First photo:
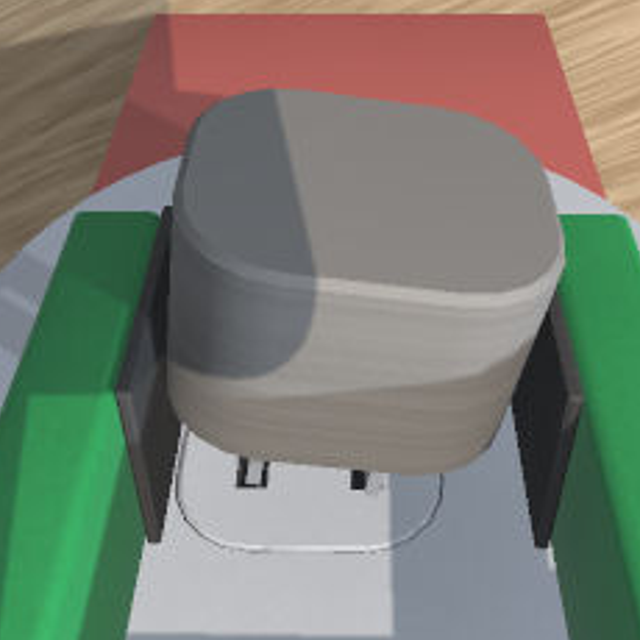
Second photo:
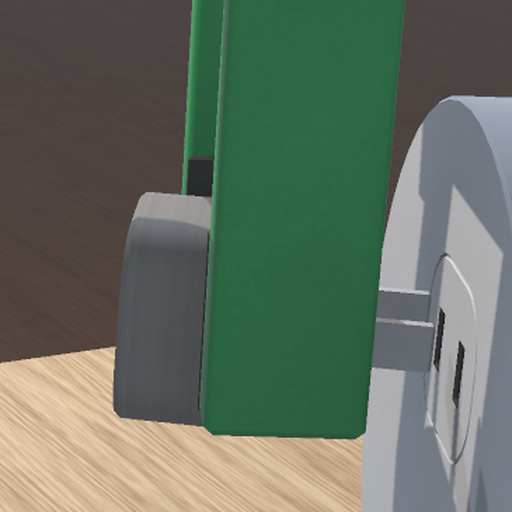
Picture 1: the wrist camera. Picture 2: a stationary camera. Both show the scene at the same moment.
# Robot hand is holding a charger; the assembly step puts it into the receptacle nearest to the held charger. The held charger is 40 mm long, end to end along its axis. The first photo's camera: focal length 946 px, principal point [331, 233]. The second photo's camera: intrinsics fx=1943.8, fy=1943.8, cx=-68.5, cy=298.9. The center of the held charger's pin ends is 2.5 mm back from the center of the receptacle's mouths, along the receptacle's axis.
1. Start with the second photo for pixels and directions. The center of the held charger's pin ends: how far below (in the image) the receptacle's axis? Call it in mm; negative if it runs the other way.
-3.2
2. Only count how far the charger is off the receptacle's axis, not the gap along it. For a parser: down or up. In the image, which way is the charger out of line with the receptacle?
up
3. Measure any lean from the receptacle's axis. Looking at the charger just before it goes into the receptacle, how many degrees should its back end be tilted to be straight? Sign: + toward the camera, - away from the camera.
+8°
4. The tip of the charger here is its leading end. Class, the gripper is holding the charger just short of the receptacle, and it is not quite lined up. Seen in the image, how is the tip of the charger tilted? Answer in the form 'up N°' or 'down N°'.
down 3°
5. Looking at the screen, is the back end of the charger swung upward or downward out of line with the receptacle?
upward
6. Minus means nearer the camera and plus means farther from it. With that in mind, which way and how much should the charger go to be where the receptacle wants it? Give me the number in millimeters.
+0.7 mm
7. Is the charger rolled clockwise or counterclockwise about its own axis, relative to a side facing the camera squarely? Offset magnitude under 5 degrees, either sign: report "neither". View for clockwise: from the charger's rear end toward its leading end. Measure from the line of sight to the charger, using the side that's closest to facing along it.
Clockwise
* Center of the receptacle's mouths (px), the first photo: [310, 458]
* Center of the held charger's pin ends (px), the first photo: [312, 467]
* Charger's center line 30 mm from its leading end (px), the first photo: [354, 266]
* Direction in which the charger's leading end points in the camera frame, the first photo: [-0.14, 0.76, 0.64]
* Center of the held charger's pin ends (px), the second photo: [431, 331]
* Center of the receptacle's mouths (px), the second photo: [448, 356]
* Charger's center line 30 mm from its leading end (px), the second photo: [200, 309]
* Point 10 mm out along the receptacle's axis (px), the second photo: [371, 353]
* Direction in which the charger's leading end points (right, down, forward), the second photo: [0.98, 0.10, -0.17]
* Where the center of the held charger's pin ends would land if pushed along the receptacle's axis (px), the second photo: [450, 332]
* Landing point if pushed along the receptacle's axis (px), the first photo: [313, 481]
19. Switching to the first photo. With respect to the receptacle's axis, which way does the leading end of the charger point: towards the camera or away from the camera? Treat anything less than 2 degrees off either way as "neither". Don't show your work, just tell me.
neither
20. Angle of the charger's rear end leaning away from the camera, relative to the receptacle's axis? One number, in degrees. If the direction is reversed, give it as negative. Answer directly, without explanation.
-1
